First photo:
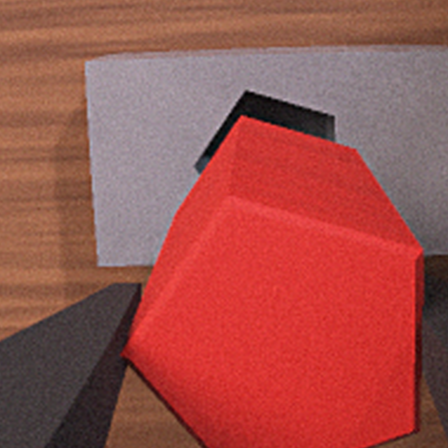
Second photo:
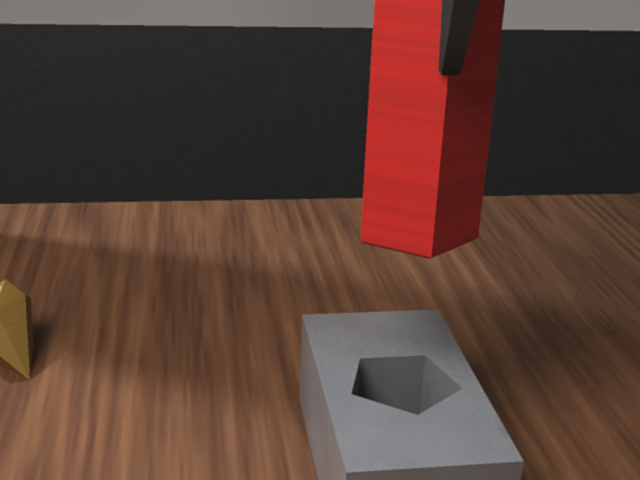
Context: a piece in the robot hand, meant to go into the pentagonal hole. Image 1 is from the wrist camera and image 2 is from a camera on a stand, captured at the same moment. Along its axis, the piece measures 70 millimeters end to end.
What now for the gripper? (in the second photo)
It's lined up and straight, so guide it straight in.
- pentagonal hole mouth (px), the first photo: (272, 163)
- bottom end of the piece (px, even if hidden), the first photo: (275, 208)
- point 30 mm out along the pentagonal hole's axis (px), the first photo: (274, 189)
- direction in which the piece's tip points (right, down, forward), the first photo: [-0.06, -0.22, 0.97]
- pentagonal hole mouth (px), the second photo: (403, 381)
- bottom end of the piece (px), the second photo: (414, 234)
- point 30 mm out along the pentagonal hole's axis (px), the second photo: (410, 292)
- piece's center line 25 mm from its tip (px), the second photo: (422, 149)
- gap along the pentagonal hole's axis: 48.1 mm
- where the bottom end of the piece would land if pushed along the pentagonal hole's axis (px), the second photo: (402, 381)
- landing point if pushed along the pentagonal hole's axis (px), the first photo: (272, 162)
